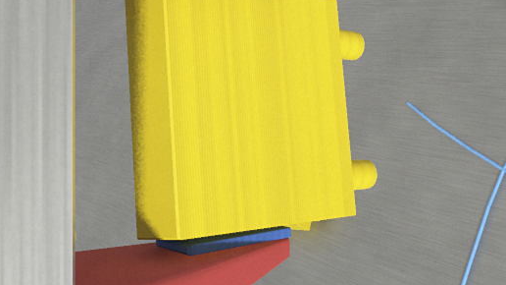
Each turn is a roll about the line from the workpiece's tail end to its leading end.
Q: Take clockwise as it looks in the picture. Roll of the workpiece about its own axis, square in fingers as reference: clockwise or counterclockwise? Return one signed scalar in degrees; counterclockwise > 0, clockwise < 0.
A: 8.3
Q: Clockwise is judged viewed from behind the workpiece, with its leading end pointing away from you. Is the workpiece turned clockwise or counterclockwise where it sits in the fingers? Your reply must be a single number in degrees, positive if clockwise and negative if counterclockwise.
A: -8.3
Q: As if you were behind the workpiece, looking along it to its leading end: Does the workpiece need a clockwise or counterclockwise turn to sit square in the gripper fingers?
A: Clockwise
